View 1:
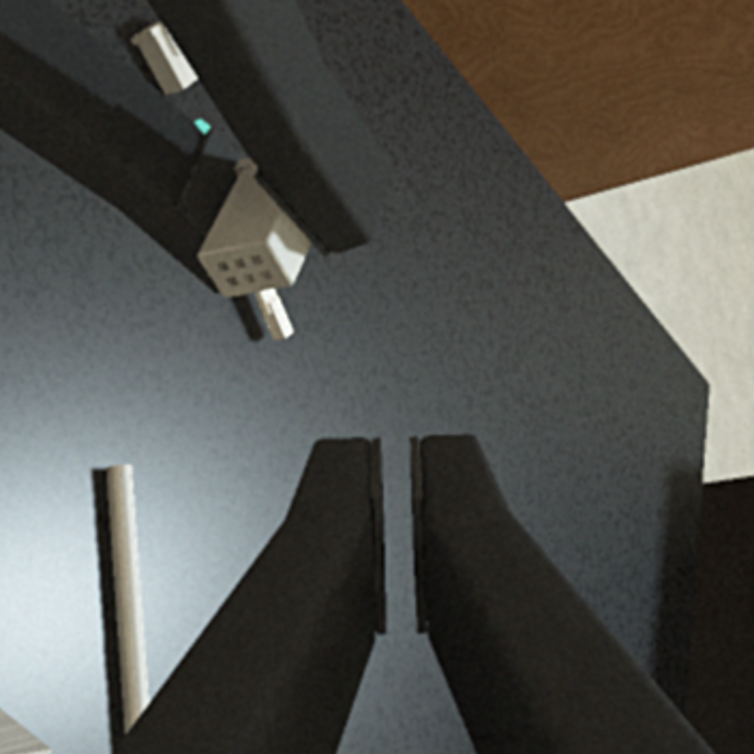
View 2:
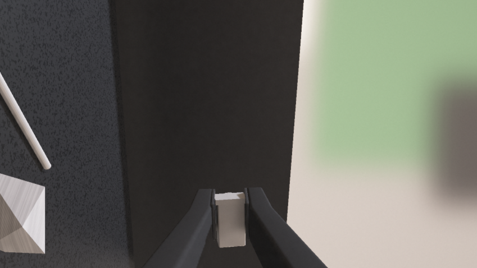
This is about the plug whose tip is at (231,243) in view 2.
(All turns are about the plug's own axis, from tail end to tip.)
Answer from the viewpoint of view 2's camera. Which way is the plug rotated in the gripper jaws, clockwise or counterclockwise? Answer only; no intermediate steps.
Counterclockwise
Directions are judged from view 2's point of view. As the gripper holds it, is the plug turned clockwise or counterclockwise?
Counterclockwise
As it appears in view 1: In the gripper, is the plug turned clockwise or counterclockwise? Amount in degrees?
8 degrees clockwise
